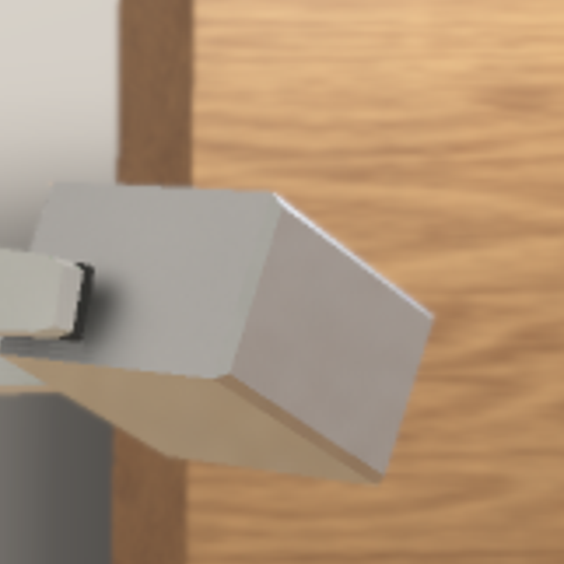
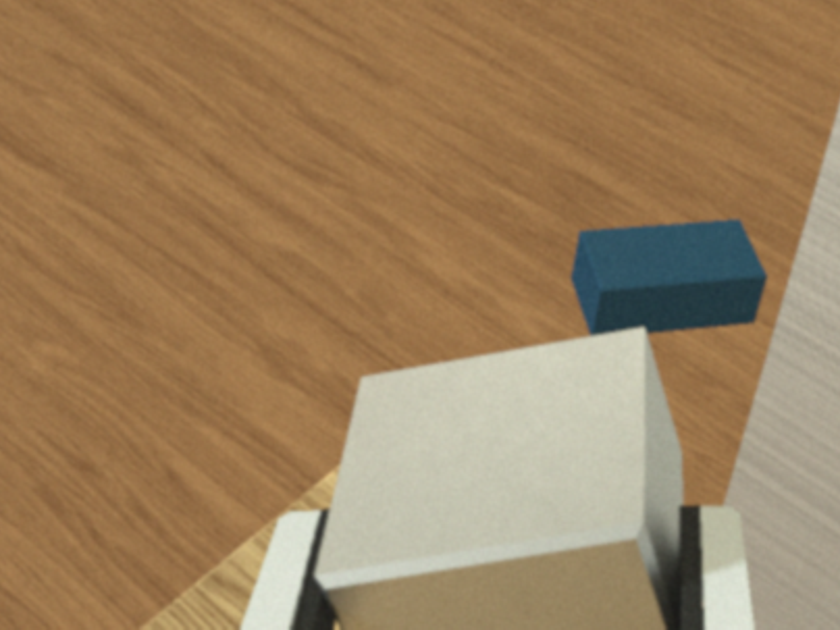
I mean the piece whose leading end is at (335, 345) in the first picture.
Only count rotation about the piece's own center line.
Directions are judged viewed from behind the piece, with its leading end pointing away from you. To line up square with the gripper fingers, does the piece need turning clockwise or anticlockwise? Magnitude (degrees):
12.1 degrees clockwise
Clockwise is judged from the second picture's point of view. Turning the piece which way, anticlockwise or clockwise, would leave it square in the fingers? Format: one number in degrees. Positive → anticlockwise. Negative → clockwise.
-12.1
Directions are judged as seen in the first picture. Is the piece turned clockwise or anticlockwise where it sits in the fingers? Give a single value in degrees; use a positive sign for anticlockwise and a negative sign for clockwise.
-12.1
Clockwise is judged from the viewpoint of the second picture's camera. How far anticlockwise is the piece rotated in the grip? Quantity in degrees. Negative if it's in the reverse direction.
+12.1
